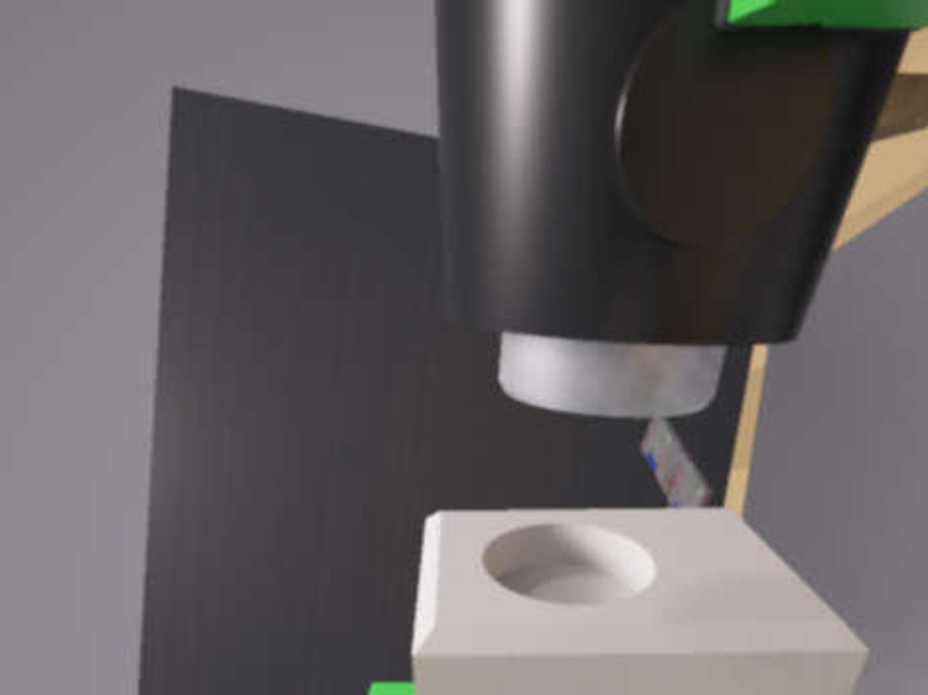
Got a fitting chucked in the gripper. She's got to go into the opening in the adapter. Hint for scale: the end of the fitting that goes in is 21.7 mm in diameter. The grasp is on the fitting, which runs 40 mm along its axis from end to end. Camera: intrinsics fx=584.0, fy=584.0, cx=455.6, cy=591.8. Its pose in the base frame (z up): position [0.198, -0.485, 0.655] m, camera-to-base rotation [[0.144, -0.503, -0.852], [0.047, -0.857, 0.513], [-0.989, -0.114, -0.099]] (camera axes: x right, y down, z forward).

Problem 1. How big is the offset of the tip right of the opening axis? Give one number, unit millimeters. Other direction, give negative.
2
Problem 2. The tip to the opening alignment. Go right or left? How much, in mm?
Left, 2 mm
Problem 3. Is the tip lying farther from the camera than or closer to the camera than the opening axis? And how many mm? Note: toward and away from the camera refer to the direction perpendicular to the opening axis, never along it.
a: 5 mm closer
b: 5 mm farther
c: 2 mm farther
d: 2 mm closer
a
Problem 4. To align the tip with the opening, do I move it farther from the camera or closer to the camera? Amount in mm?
Farther, 5 mm
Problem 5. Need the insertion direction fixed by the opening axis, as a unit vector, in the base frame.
[-0.87, -0.46, -0.16]
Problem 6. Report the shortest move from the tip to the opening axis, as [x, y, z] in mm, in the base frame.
[-2.5, 4.4, 0.9]
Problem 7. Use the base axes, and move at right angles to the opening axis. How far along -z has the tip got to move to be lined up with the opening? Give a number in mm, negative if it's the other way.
-1
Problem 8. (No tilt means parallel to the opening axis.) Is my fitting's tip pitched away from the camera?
No.
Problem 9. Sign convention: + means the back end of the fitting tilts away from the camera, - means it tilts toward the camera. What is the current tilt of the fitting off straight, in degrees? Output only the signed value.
+2
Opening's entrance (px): (566, 559)
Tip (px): (602, 393)
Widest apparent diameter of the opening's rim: 173 px
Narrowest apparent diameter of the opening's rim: 81 px
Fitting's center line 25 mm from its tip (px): (649, 81)
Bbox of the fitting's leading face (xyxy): [504, 375, 706, 417]
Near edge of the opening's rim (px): (560, 604)
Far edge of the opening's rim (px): (571, 524)
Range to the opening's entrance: 7.9 cm
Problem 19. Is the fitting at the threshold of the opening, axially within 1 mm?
No
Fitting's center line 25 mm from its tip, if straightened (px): (638, 79)
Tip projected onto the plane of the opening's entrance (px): (581, 578)
